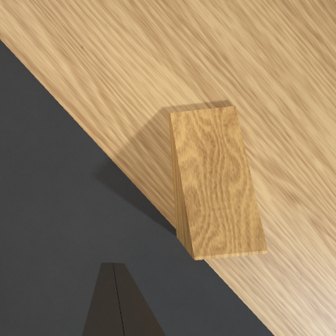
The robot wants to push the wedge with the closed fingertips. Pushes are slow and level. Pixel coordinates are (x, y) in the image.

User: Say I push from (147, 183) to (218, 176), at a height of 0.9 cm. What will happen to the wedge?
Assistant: It slides, and turns clockwise by about 35° (seen from above).
